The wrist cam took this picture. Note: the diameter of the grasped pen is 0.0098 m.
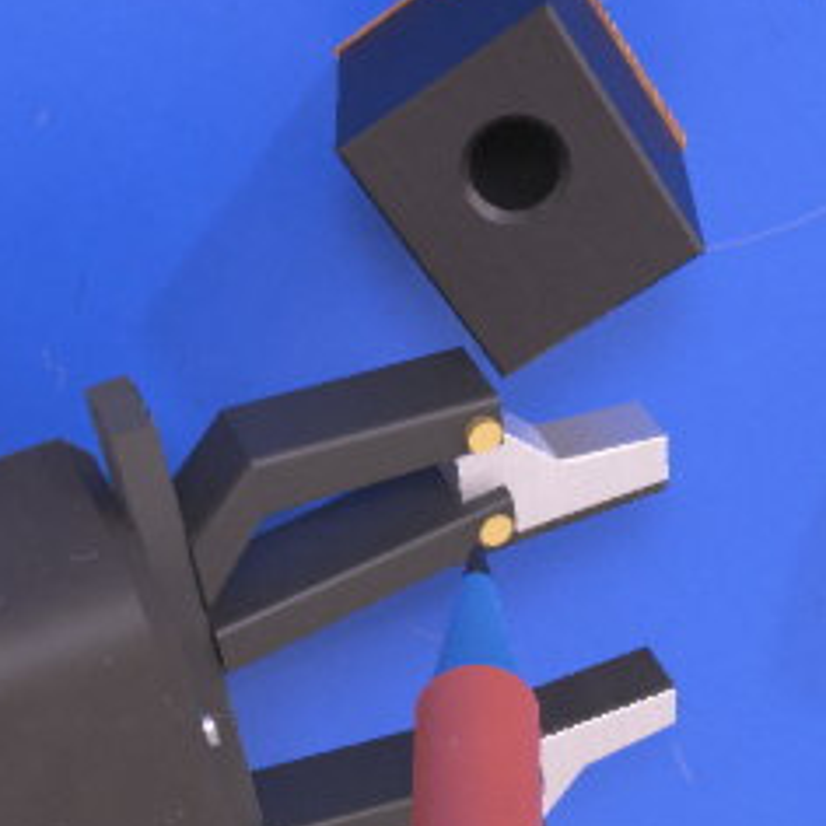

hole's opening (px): x=515, y=170
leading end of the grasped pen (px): x=477, y=548
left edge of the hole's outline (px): x=468, y=174
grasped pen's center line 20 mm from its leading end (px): x=477, y=694
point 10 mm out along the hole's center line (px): x=519, y=207
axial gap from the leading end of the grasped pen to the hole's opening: 83.6 mm
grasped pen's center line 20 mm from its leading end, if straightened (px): x=485, y=687
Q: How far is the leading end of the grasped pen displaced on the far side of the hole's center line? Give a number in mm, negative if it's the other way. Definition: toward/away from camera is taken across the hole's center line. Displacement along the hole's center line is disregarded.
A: -3.4
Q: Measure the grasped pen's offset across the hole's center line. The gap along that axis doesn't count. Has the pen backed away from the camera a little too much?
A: No
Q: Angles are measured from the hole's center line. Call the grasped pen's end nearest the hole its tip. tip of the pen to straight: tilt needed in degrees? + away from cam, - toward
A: +2°
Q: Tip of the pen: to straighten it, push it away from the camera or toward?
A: Away
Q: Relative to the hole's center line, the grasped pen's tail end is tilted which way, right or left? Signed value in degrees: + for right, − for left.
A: -2
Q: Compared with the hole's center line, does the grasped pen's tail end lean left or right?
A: left
